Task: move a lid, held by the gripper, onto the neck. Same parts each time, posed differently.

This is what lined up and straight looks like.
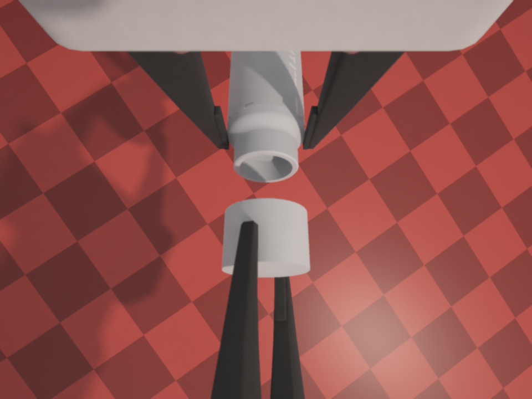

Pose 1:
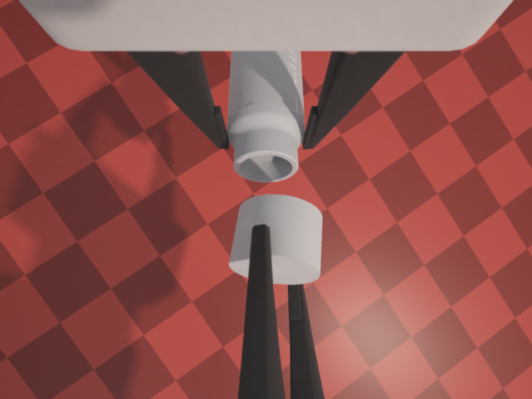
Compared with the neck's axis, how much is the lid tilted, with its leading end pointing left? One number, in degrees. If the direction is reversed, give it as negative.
-7
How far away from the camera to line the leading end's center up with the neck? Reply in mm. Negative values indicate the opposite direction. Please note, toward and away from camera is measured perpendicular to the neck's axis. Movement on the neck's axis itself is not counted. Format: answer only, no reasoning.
1.5
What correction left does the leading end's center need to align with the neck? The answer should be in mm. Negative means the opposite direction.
5.7
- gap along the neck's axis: 21.5 mm

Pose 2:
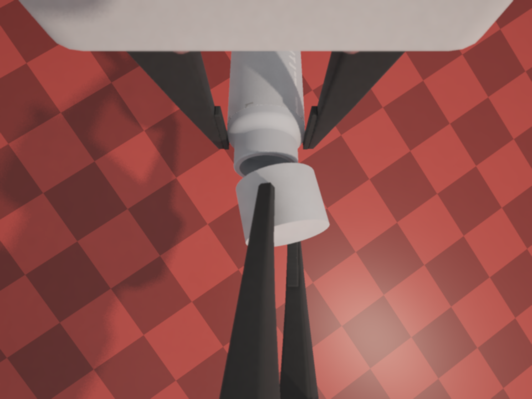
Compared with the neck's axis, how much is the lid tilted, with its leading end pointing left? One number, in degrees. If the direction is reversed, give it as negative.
12
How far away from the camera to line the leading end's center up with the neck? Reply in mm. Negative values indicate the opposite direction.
2.5
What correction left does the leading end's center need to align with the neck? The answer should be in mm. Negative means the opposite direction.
3.7
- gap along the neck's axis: 7.6 mm
